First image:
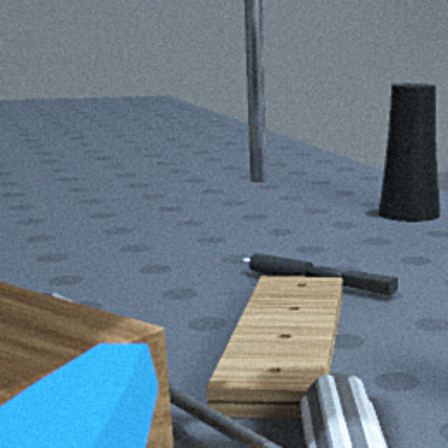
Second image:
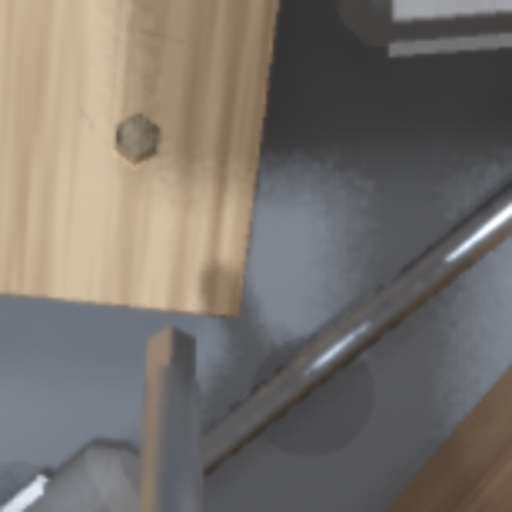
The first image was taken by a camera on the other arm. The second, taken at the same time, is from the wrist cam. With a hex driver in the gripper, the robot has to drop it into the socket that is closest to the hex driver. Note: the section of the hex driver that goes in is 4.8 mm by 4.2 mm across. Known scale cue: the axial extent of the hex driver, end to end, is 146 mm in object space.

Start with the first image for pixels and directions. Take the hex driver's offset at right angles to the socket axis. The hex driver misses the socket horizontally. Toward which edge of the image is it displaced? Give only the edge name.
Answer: left

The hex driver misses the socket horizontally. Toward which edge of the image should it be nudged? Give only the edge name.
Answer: right

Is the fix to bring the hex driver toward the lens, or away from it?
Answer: Away from the lens, 4 mm.
